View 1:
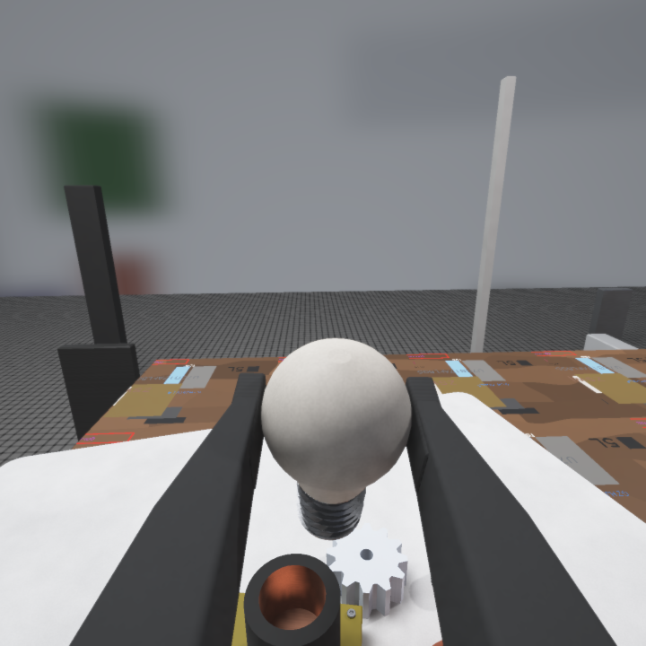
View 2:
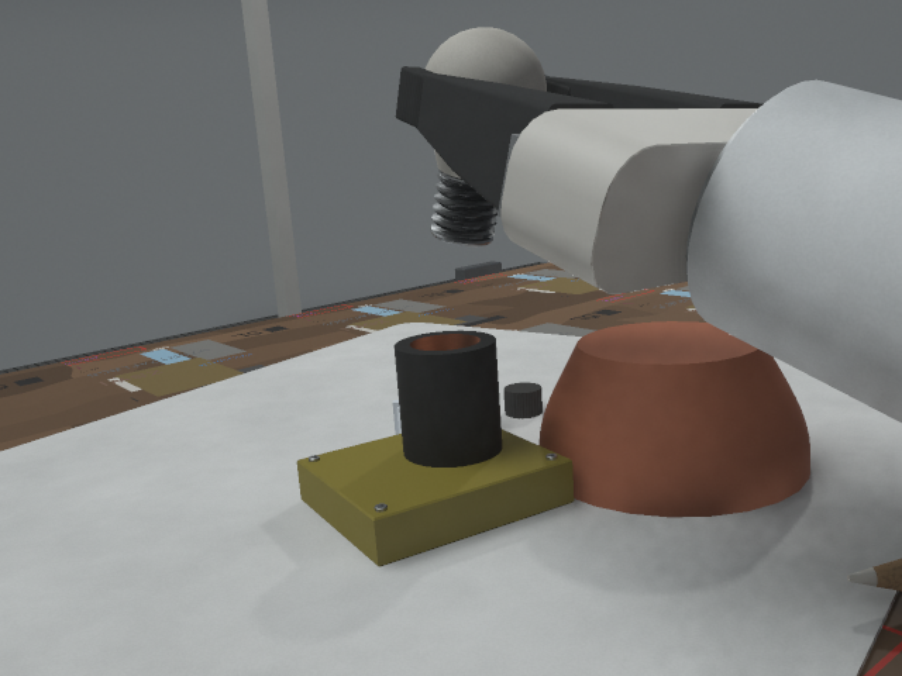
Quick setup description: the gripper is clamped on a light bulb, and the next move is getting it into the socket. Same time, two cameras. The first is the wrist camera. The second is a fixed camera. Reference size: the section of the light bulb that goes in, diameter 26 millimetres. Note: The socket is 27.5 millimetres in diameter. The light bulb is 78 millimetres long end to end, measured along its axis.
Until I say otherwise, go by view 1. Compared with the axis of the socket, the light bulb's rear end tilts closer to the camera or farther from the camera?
closer

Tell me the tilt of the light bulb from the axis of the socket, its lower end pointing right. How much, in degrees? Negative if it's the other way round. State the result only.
-1

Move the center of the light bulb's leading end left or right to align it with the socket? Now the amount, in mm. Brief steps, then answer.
Lower end at x=329, y=508, socket at x=292, y=594
Gap along the axis ≈ 39.0 mm
Pushed straight in, it lands at x=329, y=583
Its miss has a component of 37.5 px right
Scale that way ≈ 2.41 px/mm
Offset = 37.5 / 2.41 = 15.6 mm
So: left, 15.6 mm

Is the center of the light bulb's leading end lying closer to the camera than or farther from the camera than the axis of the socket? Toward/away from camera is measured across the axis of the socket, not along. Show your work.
View 1: lower end at x=329, y=508, socket at x=292, y=594
View 2: lower end at x=461, y=236, socket at x=444, y=342
Let g be the gap along the axis, d the offset away from view 1's camera, and s the offset to the right in view 1
s ≈ 15.6 mm
In view 1 it looks 26.4 mm out along the axis: 0.61 g + 0.79 d - 0.05 s = 26.4
In view 2 it looks 41.0 mm out along the axis: 0.97 g + 0.18 d + 0.14 s = 41.0
Solving: g = 39.3 mm, d = 4.1 mm
So: farther
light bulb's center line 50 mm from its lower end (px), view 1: x=335, y=422
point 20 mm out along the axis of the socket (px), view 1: x=291, y=557
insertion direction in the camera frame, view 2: [0.07, 0.97, 0.22]
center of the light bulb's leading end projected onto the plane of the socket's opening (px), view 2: x=468, y=333

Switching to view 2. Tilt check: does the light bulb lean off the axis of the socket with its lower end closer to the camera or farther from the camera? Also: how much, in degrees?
farther, 13 degrees

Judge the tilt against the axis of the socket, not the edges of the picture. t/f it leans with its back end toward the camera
true

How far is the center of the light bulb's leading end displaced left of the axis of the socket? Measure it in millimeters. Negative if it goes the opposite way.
-9.4
